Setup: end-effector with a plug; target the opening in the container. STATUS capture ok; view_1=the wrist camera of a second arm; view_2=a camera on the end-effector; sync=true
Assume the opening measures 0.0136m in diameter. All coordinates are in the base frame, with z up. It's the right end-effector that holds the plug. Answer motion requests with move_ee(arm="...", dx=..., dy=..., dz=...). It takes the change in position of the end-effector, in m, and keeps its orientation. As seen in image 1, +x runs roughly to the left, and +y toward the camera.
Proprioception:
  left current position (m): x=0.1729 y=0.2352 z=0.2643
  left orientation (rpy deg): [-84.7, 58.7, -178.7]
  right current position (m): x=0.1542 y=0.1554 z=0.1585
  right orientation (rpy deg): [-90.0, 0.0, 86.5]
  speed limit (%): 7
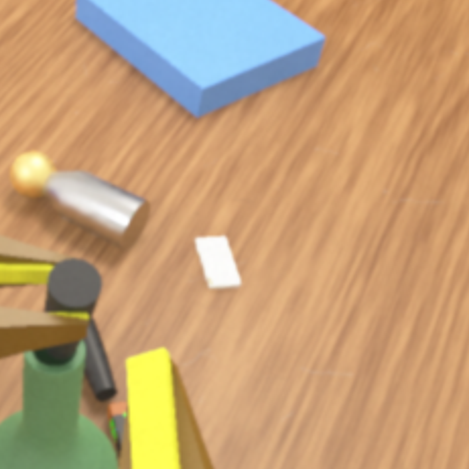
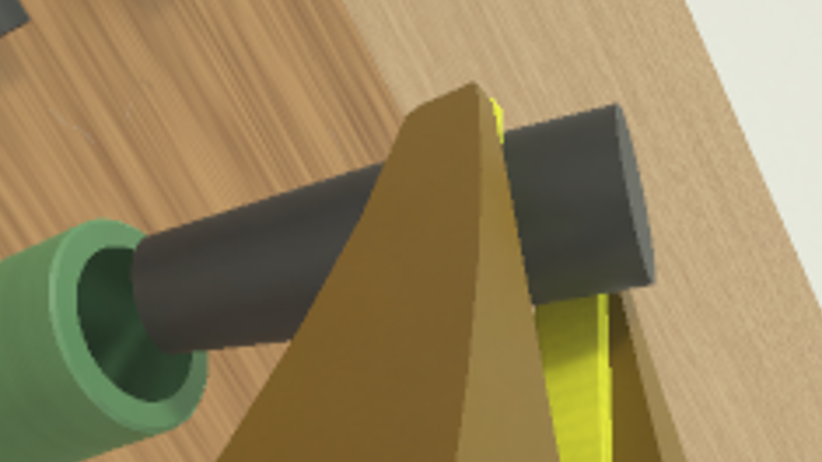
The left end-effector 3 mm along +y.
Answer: move_ee(arm="left", dx=0.0000, dy=0.0030, dz=0.0000)
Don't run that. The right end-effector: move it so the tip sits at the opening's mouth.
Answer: move_ee(arm="right", dx=0.0020, dy=0.0000, dz=-0.0025)
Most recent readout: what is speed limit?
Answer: 7%
